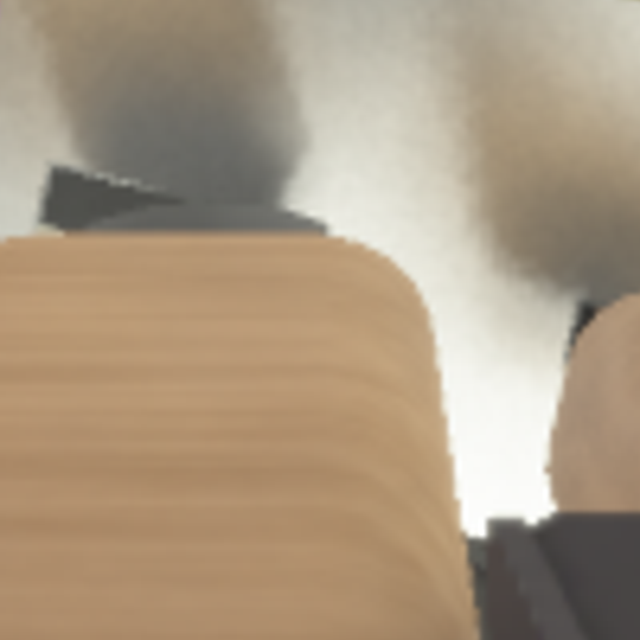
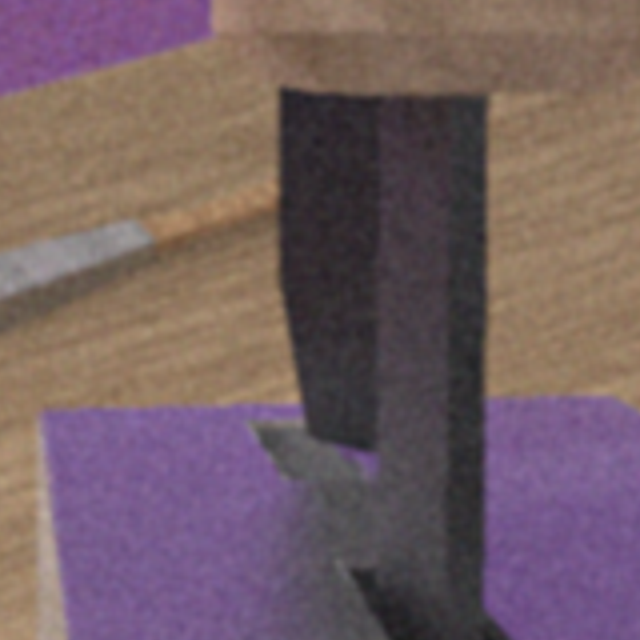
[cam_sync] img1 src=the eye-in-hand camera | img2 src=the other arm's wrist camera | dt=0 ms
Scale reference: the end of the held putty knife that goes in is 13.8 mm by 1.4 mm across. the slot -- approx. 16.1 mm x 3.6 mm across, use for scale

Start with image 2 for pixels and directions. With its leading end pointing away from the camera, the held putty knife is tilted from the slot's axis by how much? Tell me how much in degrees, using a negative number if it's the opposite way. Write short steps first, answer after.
Leading end at x=343, y=445
10 mm back along its center line: x=342, y=249
If it were straight, that would be at x=344, y=249
The difference has a component of 1.1 px further from the camera
At about 1.91 px/mm, that's 1.1 / 1.91 = 0.6 mm
Its back end leans asin(0.6 / 10) = 3° that way, so its leading end points nearer to the camera
=> -3

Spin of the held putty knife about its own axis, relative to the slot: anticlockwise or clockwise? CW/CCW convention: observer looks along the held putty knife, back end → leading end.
anticlockwise

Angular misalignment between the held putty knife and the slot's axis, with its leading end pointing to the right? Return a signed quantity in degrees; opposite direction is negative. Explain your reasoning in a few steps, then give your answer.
Leading end at x=343, y=445
10 mm back along its center line: x=342, y=249
If it were straight, that would be at x=344, y=249
The difference has a component of 2.3 px to the left
At about 19.65 px/mm, that's 2.3 / 19.65 = 0.1 mm
Its back end leans asin(0.1 / 10) = 1° that way, so its leading end points to the right
=> +1

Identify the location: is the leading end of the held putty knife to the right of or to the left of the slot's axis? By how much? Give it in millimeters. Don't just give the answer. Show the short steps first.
Leading end at x=343, y=445, slot at x=304, y=447
Gap along the axis ≈ 0.4 mm
Pushed straight in, it lands at x=343, y=452
Its miss has a component of 38.7 px to the right
Scale that way ≈ 19.52 px/mm
Offset = 38.7 / 19.52 = 2.0 mm
=> right, 2.0 mm

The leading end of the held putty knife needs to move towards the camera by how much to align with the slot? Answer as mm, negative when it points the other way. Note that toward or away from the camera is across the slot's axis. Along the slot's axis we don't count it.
-1.6

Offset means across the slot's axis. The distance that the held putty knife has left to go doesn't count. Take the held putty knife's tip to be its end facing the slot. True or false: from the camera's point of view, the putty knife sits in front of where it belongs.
True
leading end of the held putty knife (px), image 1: x=213, y=211
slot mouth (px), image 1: x=176, y=230
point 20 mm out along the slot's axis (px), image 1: x=182, y=298
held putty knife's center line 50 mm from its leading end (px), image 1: x=177, y=394
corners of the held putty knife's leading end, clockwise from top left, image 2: x=307, y=437, x=319, y=436, x=381, y=453, x=369, y=454
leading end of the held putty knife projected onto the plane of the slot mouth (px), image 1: x=213, y=210

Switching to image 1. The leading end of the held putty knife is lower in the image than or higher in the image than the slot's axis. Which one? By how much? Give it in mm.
higher, 1.2 mm

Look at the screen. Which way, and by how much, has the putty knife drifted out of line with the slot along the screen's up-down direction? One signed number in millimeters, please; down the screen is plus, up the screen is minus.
-1.2 mm

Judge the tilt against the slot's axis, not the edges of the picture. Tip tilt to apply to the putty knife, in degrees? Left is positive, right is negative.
+3°

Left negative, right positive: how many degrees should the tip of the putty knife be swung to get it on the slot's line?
-3°
